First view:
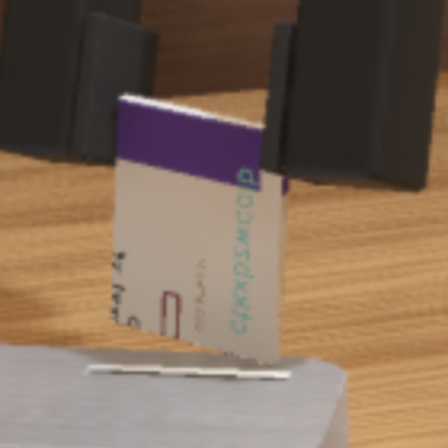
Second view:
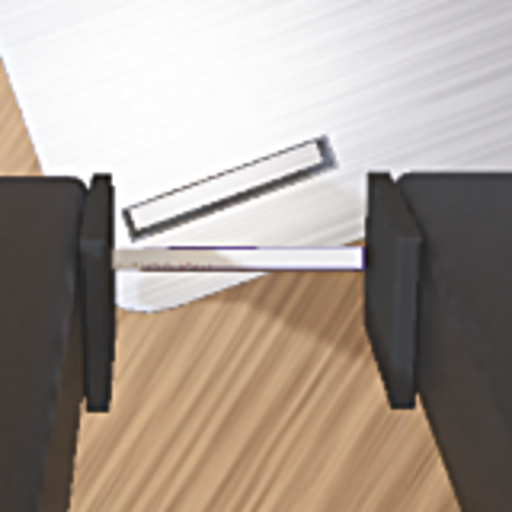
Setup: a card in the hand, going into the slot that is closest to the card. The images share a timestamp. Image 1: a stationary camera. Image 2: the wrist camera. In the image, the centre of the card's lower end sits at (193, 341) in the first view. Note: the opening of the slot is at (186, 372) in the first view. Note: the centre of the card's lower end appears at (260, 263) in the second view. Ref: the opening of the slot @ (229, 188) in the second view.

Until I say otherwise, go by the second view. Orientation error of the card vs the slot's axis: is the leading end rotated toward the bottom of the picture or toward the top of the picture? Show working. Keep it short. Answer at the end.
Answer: Leading end at (260, 263)
30 mm back along its center line: (237, 258)
If it were straight, that would be at (281, 296)
The difference has a component of 37.9 px toward the top of the picture
At about 10.44 px/mm, that's 37.9 / 10.44 = 3.6 mm
Its back end leans asin(3.6 / 30) = 7° that way, so its leading end points toward the bottom of the picture
Final answer: Down
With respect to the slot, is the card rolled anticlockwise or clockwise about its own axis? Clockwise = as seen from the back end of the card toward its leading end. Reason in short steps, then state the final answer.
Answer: Across its leading end, its midline runs from (260, 254) to (260, 272)
Matched to the slot, that would run from (257, 254) to (263, 271)
So it's rolled about 20° clockwise
Final answer: Clockwise
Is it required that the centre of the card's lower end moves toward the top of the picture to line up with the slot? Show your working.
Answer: Leading end at (260, 263), slot at (229, 188)
Gap along the axis ≈ 1.9 mm
Pushed straight in, it lands at (259, 261)
Its miss has a component of 72.6 px toward the bottom of the picture
Scale that way ≈ 8.45 px/mm
Offset = 72.6 / 8.45 = 8.6 mm
Final answer: Yes
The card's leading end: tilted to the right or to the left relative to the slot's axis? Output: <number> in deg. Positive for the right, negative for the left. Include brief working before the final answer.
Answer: Leading end at (260, 263)
30 mm back along its center line: (237, 258)
If it were straight, that would be at (281, 296)
The difference has a component of 42.8 px to the left
At about 10.44 px/mm, that's 42.8 / 10.44 = 4.1 mm
Its back end leans asin(4.1 / 30) = 8° that way, so its leading end points to the right
Final answer: +8
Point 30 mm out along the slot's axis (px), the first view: (180, 144)
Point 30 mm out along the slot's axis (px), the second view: (242, 205)
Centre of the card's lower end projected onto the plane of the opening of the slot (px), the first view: (193, 354)
